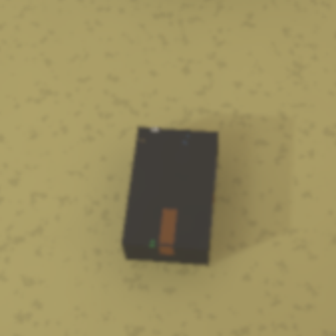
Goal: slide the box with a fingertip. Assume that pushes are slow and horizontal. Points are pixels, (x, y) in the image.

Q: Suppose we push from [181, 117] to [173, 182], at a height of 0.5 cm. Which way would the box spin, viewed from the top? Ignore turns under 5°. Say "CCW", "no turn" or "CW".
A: no turn
